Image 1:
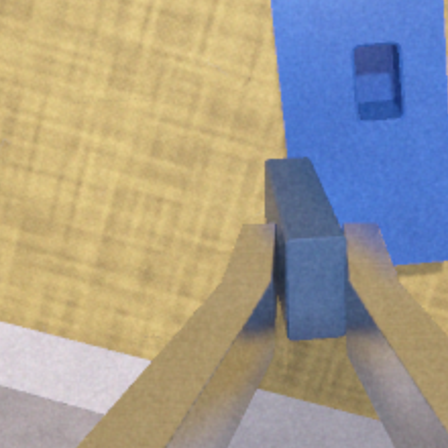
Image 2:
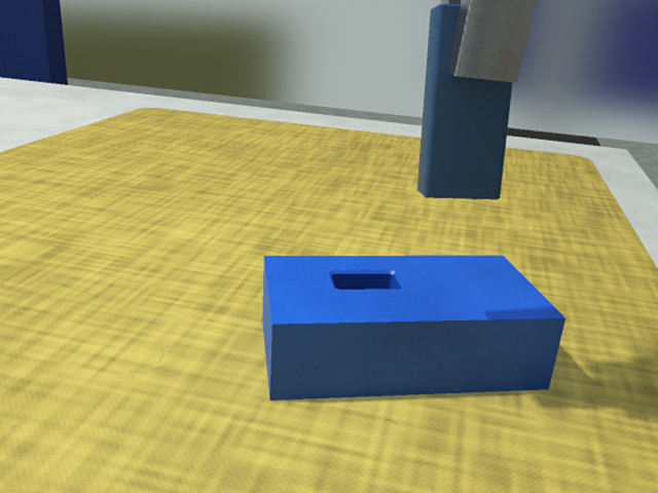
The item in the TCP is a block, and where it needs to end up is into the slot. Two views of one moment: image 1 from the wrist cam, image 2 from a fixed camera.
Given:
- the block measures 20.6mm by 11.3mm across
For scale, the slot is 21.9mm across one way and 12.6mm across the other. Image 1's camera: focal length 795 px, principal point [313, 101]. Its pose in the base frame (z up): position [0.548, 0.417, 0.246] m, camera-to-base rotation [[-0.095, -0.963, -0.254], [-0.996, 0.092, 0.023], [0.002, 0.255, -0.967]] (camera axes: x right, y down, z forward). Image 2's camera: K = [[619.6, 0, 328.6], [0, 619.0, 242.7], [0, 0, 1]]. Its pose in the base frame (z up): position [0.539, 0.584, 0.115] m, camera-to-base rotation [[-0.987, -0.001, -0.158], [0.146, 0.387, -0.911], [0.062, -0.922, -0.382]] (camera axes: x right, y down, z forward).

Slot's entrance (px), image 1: [378, 84]
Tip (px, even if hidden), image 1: [288, 197]
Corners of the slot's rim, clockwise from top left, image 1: [353, 48], [398, 44], [403, 119], [359, 123]
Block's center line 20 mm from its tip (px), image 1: [298, 230]
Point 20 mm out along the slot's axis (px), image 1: [385, 102]
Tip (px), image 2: [457, 195]
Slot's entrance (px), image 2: [366, 279]
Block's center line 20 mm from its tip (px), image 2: [464, 120]
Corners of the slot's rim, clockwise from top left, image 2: [330, 271], [393, 271], [402, 287], [336, 288]
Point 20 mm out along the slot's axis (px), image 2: [371, 223]
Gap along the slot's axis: 38.4 mm
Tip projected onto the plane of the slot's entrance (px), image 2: [439, 318]
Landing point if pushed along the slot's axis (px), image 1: [291, 148]
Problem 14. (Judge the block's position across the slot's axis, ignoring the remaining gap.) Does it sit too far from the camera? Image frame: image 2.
No.
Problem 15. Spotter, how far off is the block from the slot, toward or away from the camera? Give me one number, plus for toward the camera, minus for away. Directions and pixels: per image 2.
+20.2 mm
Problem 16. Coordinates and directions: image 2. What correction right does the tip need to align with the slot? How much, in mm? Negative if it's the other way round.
-24.0
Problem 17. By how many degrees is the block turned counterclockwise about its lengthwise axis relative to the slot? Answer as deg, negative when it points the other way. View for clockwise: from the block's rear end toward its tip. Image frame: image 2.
-5
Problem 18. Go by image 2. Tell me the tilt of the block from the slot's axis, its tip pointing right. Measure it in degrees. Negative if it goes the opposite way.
+3
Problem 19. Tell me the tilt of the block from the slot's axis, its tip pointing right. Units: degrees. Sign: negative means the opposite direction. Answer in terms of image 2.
+3
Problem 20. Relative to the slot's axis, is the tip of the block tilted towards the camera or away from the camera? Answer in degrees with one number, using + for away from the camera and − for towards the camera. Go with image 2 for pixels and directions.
-8
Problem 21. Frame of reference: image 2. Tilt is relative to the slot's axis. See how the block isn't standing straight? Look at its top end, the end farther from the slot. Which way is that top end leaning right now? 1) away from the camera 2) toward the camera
1
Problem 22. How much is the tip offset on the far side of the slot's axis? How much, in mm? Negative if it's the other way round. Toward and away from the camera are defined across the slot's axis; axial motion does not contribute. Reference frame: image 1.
+16.6
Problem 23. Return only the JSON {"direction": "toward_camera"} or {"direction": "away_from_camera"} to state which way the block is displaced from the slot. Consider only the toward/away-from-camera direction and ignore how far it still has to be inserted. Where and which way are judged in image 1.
{"direction": "away_from_camera"}
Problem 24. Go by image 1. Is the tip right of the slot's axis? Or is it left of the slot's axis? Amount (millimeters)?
26.6 mm left
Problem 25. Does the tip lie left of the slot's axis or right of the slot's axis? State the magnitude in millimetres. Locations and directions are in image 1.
26.6 mm left
